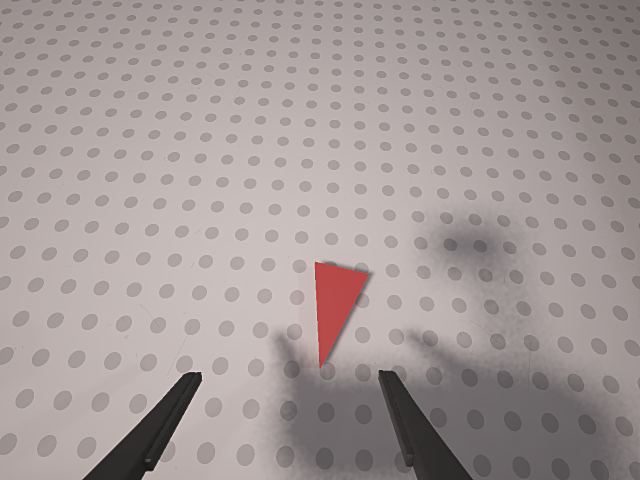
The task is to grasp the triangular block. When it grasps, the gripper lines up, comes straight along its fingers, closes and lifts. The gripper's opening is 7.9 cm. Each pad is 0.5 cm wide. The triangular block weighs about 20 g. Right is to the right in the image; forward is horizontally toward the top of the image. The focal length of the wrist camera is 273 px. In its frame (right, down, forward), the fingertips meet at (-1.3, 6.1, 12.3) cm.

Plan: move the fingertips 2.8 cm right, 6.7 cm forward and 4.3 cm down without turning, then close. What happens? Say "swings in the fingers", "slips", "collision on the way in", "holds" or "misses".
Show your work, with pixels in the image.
Open fingertips: (283, 261) and (397, 261)
Their height above the table: 2.7 cm
Way in: clear.
Between the pads: nothing. They close 1.6 cm to the side of it.
Answer: misses

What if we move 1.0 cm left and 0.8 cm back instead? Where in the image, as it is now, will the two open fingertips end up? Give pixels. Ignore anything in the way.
(176, 394) and (357, 392)

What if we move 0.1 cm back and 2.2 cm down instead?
(218, 373) and (369, 371)
